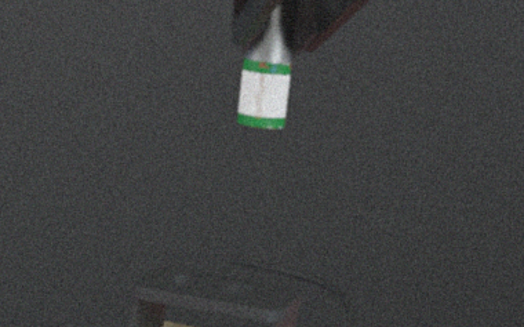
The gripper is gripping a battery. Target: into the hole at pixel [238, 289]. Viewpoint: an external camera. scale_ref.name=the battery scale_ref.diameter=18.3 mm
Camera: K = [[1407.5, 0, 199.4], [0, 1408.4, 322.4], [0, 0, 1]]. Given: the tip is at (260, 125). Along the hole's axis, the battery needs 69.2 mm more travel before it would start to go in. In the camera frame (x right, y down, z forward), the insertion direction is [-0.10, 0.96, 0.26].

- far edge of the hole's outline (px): (239, 284)
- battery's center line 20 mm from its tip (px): (266, 73)
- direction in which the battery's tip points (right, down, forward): [-0.10, 0.96, 0.26]
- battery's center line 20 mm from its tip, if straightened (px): (266, 73)
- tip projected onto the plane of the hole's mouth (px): (241, 295)
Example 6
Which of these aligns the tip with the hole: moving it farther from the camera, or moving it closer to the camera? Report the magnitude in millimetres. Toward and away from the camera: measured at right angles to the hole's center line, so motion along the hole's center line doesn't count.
Can't tell exactly from this view: probably between 5 mm farther and 15 mm farther. A closer look or another angle would help.
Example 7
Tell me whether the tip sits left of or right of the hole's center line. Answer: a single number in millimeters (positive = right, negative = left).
+1
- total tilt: 0°
